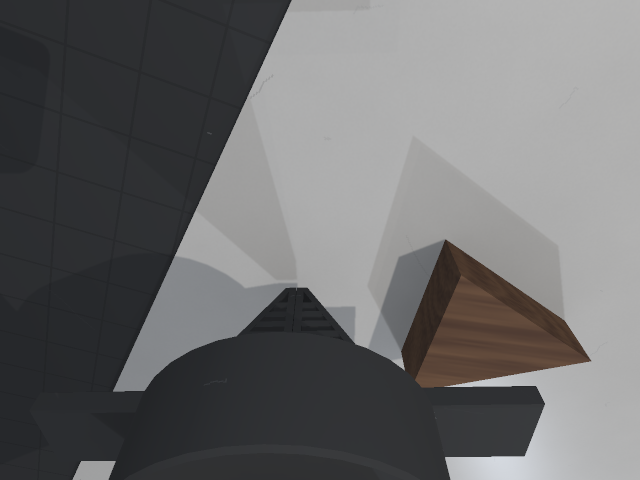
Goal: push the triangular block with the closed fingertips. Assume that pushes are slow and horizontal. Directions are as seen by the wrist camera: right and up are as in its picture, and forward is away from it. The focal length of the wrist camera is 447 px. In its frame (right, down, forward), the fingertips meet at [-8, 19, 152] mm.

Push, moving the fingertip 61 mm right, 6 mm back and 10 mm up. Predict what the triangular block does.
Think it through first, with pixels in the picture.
The push goes from [297, 296] to [484, 268].
In the picture, it goes mostly right.
The center of mass is at [478, 326]. Projected to the push's height, it's at [473, 315].
The push's line passes above the center of mass.
Pushing right, above the center of mass, turns it clockwise.
Answer: It slides, and turns clockwise by about 45° (seen from above).

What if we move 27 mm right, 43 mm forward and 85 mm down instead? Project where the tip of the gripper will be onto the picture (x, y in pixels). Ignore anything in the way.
[363, 479]

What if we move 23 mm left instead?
[229, 298]

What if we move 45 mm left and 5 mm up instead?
[165, 283]
